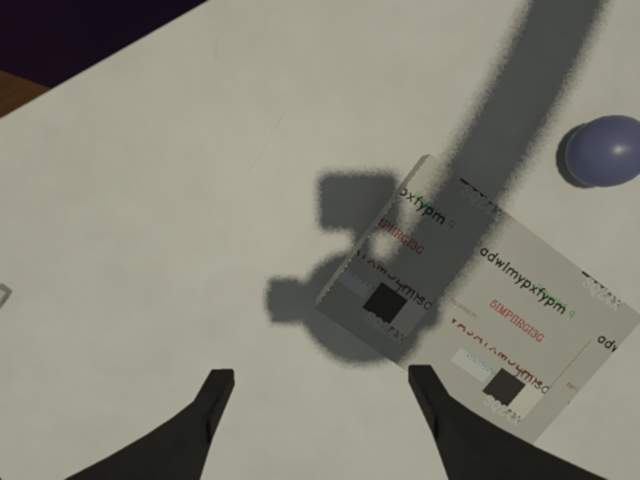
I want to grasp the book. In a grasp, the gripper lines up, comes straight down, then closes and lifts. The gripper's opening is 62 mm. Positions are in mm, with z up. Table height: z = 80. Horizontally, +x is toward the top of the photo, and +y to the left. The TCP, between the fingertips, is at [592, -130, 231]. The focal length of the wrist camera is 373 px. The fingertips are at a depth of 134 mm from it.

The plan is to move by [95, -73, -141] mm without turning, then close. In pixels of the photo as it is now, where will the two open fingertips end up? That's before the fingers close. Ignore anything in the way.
[379, 145] and [468, 143]

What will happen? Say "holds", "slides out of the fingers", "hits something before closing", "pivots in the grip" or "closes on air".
closes on air
